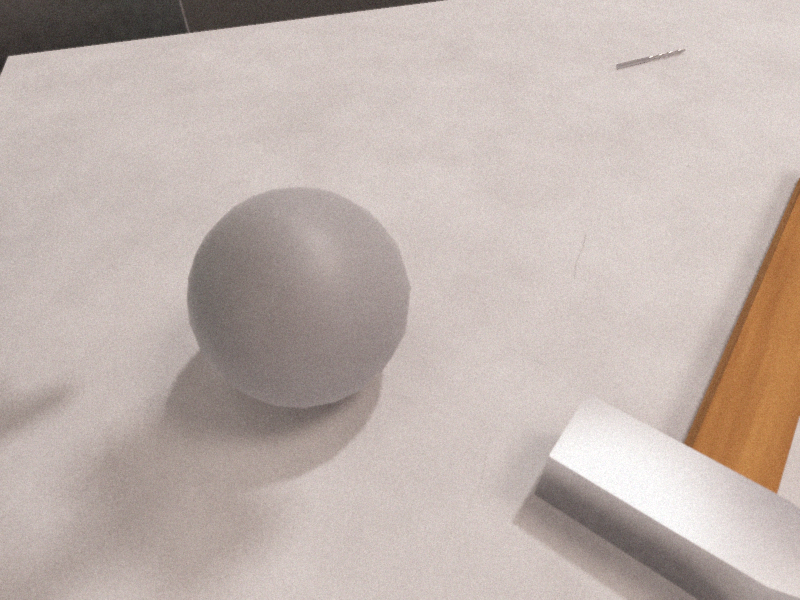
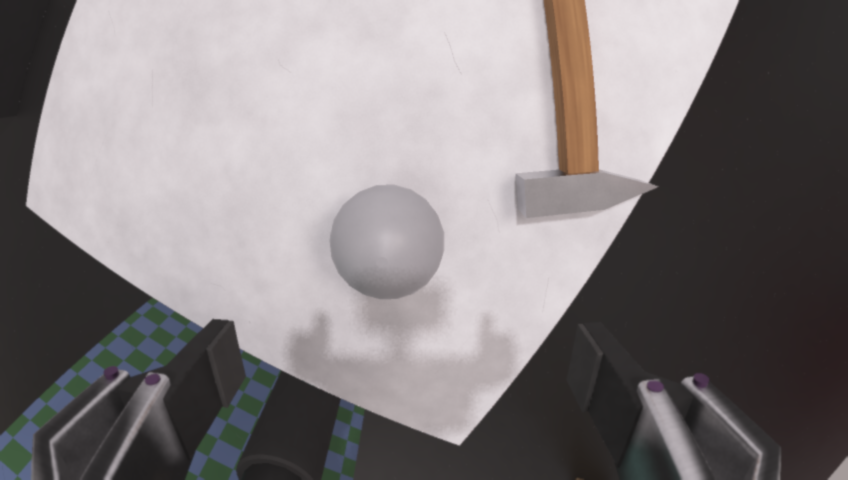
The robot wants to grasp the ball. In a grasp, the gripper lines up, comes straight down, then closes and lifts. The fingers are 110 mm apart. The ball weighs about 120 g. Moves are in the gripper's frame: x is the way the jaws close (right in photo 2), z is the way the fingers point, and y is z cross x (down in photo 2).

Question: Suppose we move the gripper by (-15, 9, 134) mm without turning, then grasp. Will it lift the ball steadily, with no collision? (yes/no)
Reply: yes

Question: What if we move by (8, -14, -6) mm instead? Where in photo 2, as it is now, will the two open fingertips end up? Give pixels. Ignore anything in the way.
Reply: (250, 322) and (609, 323)

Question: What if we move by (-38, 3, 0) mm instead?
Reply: (152, 346) and (456, 365)

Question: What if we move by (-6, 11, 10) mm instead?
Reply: (241, 359) and (543, 364)
